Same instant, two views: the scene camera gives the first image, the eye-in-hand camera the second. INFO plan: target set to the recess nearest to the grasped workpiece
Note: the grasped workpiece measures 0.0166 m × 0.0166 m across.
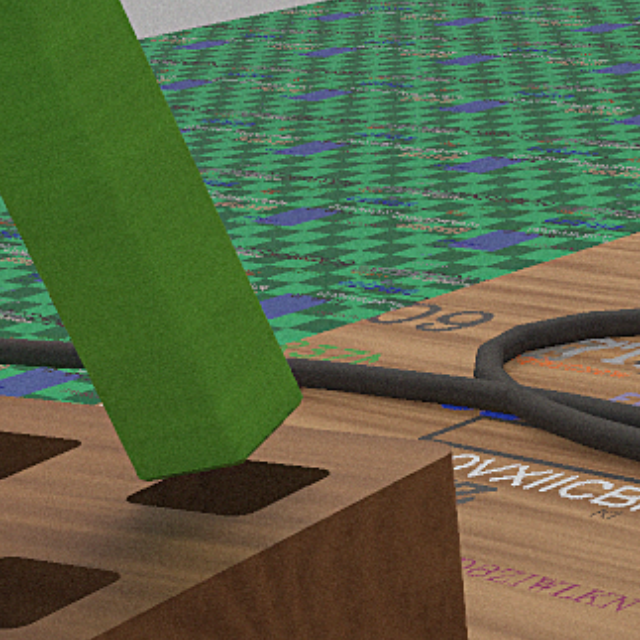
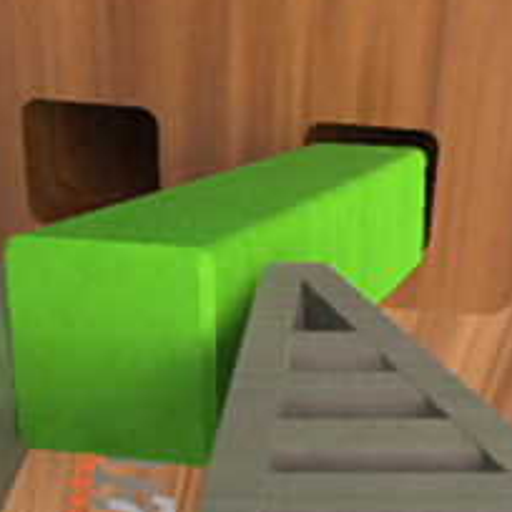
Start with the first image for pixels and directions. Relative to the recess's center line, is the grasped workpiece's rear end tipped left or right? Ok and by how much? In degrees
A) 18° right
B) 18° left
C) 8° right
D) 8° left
B
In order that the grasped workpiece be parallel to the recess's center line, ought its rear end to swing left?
No
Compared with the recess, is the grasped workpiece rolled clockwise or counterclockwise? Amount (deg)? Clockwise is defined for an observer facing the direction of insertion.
Counterclockwise, 5°
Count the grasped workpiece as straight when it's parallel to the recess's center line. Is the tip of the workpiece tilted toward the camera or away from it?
away
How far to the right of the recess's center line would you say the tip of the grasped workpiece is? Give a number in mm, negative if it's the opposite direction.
0
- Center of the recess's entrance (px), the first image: (228, 485)
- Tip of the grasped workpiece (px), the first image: (223, 442)
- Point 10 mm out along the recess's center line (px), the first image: (219, 406)
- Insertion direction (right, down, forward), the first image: [0.09, 0.96, 0.26]
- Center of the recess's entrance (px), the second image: (368, 190)
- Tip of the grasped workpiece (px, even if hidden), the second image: (367, 204)
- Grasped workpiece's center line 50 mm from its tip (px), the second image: (245, 274)
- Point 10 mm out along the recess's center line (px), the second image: (366, 216)
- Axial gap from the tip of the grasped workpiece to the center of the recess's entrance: 6 mm
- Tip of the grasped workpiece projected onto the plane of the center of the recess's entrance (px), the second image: (368, 190)
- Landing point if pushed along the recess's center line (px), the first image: (228, 485)
